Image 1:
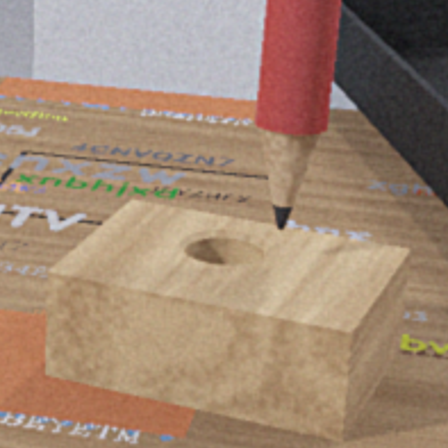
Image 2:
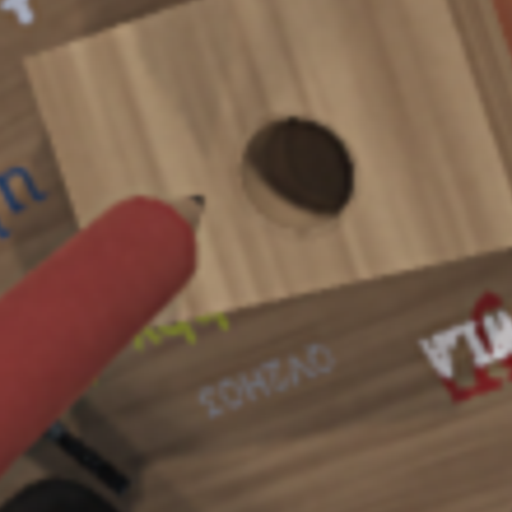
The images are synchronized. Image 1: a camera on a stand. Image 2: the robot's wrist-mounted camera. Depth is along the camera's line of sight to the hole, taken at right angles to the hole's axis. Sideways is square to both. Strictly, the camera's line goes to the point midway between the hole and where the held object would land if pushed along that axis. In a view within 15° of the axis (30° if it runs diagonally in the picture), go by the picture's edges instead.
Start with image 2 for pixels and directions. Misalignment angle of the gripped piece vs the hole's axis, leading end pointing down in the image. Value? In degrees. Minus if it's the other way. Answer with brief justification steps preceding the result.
Leading end at [198, 199]
50 mm back along its center line: [72, 315]
If it were straight, that would be at [58, 281]
The difference has a component of 36.6 px down in the image
At about 7.84 px/mm, that's 36.6 / 7.84 = 4.7 mm
Its back end leans asin(4.7 / 50) = 5° that way, so its leading end points up in the image
=> -5
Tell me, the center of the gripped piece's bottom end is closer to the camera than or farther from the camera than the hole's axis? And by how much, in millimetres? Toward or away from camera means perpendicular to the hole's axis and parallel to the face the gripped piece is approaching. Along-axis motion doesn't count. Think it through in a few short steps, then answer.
Image 2: leading end at [198, 199], hole at [293, 175]
Image 1: leading end at [280, 229], hole at [224, 247]
Let g be the gap along the axis, d the offset away from image 2's camera, and s the offset downward in image 2
s ≈ -4.4 mm
In image 2 it looks 13.6 mm out along the axis: 0.36 g + 0.93 d + 0.02 s = 13.6
In image 1 it looks 4.6 mm out along the axis: 0.92 g - 0.02 d + 0.38 s = 4.6
Solving: g = 7.1 mm, d = 12.0 mm
=> Farther, 12.0 mm
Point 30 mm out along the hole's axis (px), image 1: [232, 118]
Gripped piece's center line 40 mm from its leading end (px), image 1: [298, 46]
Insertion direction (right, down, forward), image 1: [-0.01, 0.92, 0.38]
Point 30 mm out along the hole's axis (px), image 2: [224, 219]
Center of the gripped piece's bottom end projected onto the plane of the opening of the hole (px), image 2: [215, 189]
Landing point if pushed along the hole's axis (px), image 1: [278, 259]
